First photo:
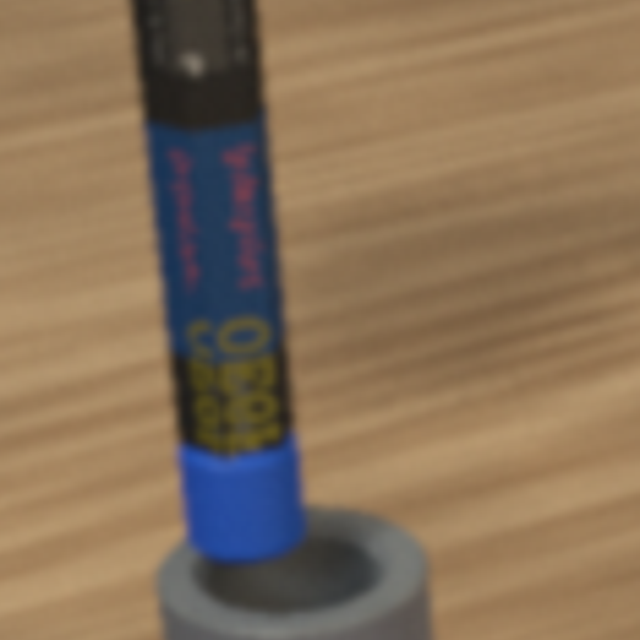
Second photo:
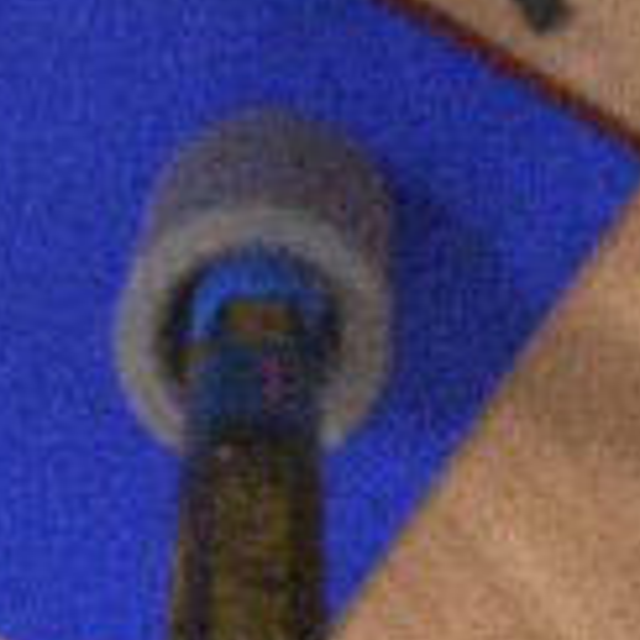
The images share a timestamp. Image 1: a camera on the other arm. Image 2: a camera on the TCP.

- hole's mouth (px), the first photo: (292, 565)
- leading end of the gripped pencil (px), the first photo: (247, 542)
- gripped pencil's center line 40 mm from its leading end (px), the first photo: (205, 118)
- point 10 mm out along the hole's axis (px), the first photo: (282, 468)
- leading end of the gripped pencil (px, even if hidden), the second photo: (256, 307)
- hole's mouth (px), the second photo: (251, 343)
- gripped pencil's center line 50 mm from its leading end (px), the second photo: (248, 534)
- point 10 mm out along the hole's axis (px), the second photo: (245, 382)
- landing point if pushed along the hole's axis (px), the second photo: (257, 299)
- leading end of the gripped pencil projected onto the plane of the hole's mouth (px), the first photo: (249, 561)
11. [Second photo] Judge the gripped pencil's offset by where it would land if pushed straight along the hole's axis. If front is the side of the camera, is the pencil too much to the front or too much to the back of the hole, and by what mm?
Too much to the front, 4.1 mm.
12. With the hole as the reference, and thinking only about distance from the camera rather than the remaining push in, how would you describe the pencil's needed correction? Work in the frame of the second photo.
Further from the camera
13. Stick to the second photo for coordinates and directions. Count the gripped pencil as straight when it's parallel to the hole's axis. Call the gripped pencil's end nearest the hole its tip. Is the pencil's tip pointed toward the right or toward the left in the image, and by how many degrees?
Toward the left, 2°
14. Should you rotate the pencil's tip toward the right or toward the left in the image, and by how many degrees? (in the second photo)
Toward the right, 2°
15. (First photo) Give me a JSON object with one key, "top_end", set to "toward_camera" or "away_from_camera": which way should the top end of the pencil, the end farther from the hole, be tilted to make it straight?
{"top_end": "toward_camera"}
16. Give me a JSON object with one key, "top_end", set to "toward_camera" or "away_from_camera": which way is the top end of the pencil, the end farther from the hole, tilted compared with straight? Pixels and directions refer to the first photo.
{"top_end": "away_from_camera"}
